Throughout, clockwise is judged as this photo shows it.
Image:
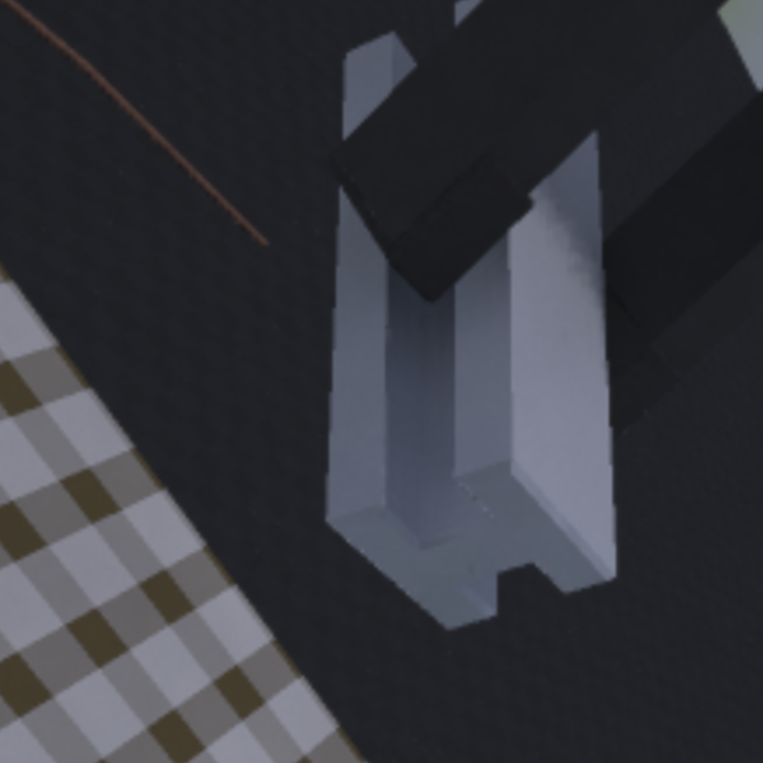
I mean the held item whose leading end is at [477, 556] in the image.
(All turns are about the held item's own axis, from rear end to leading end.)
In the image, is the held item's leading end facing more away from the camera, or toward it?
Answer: toward

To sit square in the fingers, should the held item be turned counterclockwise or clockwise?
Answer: counterclockwise

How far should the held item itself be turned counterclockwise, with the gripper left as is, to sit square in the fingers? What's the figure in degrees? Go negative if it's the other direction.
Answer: 6
